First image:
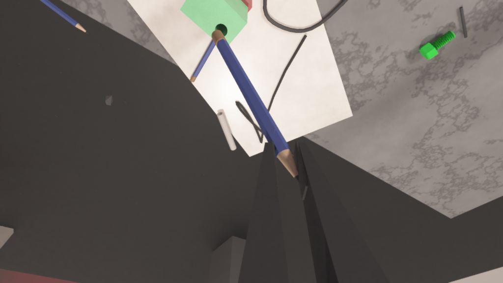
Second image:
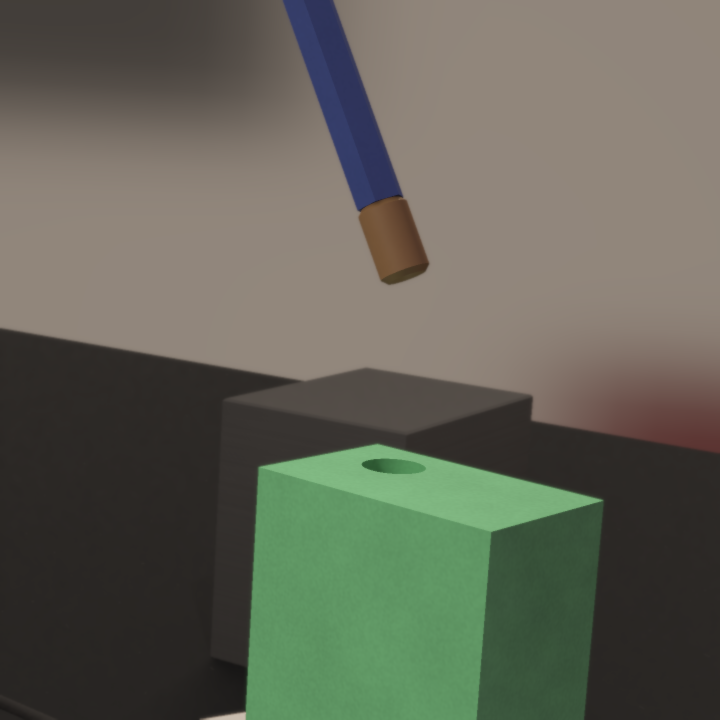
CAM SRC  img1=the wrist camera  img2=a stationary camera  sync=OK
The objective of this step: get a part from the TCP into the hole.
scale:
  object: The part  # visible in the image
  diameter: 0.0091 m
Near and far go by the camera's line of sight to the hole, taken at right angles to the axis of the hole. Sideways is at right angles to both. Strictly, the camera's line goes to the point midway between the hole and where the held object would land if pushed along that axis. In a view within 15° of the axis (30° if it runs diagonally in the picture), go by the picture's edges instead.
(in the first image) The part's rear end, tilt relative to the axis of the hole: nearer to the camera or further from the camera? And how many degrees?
4 deg further
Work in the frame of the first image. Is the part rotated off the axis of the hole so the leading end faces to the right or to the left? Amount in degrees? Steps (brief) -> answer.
Leading end at [216, 34]
50 mm back along its center line: [238, 73]
If it were straight, that would be at [207, 58]
The difference has a component of 34.9 px to the right
At about 1.54 px/mm, that's 34.9 / 1.54 = 22.7 mm
Its rear end leans asin(22.7 / 50) = 27° that way, so its leading end points to the left
Answer: 27 deg left
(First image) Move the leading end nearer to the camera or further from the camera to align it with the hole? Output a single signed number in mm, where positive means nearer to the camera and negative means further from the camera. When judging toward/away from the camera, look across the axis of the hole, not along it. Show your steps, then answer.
The first image: leading end at [216, 34], hole at [221, 30]
The second image: leading end at [407, 277], hole at [393, 466]
Let g be the gap along the axis, d the offset away from the first image's camera, and s the offset to the right in the first image
s ≈ -2.4 mm
In the first image it looks 4.3 mm out along the axis: 0.28 g + 0.96 d + 0.02 s = 4.3
In the second image it looks 33.0 mm out along the axis: 0.97 g + 0.21 d + 0.09 s = 33.0
Solving: g = 35.5 mm, d = -5.8 mm
Answer: -5.8
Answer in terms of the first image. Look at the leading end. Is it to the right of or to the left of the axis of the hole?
Left
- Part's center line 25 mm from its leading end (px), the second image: [359, 144]
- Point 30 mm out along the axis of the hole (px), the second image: [404, 303]
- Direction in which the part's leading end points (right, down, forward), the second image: [0.33, 0.94, -0.08]
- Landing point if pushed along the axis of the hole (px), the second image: [393, 474]
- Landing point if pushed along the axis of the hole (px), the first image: [221, 23]
